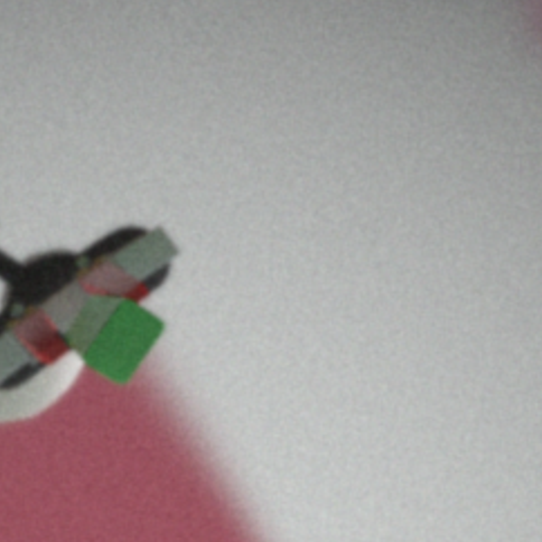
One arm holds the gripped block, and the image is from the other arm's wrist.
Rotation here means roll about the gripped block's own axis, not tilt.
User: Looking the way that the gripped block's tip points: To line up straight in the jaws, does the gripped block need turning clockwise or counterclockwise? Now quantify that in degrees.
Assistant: Counterclockwise, 20°
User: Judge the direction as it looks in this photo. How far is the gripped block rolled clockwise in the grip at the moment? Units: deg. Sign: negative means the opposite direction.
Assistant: -20
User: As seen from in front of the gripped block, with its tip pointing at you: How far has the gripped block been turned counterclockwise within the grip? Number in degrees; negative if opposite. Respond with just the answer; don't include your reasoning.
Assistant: 20
